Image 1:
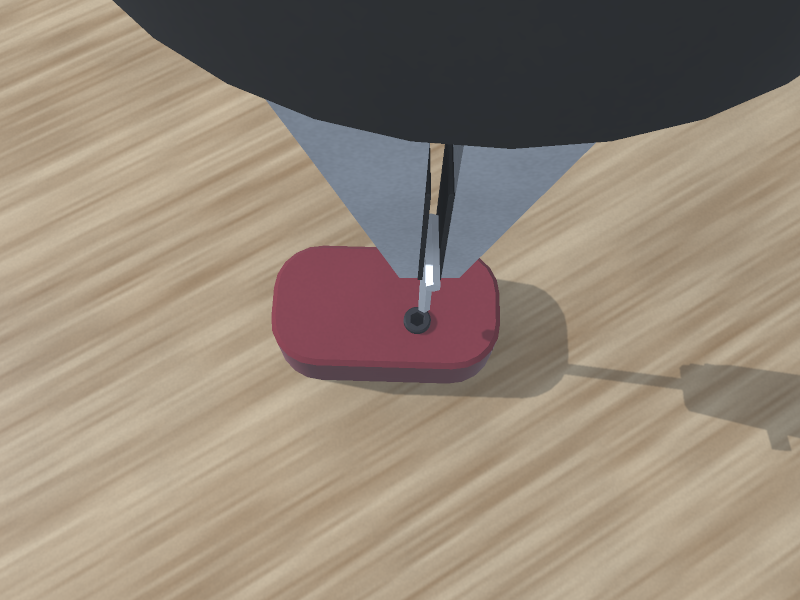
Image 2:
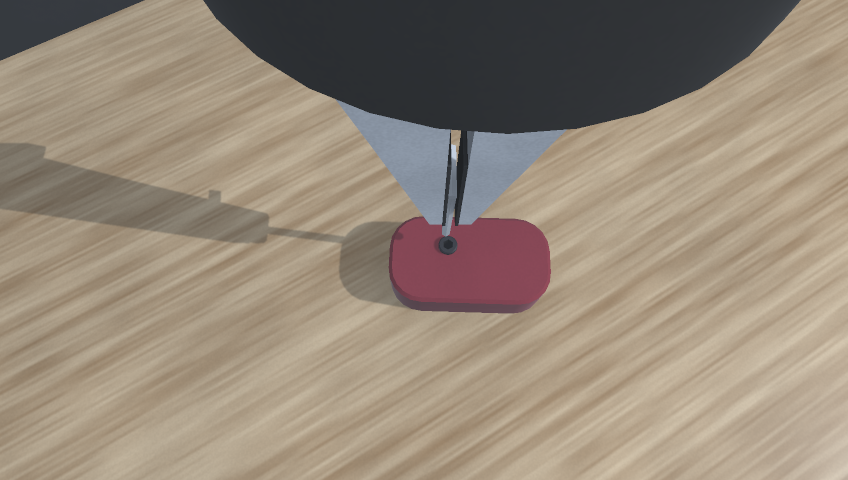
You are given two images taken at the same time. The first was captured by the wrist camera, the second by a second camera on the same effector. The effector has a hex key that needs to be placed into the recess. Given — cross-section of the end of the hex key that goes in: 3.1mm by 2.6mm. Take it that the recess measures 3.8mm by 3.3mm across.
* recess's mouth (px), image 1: (417,319)
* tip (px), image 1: (424,307)
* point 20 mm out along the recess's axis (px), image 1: (420,290)
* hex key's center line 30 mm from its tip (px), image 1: (429,245)
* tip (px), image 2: (445,232)
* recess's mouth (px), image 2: (448,244)
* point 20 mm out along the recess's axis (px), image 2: (450,223)
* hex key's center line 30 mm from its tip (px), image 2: (450,202)
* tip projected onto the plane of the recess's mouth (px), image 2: (444,242)
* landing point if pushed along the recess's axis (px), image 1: (422,321)
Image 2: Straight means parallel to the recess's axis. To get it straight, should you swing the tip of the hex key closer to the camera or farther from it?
closer
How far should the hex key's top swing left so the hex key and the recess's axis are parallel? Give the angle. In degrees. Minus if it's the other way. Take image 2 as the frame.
1
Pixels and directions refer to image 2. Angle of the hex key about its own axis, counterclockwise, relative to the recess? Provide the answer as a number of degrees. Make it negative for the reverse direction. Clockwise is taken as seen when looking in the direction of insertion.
2
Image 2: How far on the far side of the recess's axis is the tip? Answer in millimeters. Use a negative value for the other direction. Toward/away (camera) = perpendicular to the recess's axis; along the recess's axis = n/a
0.4
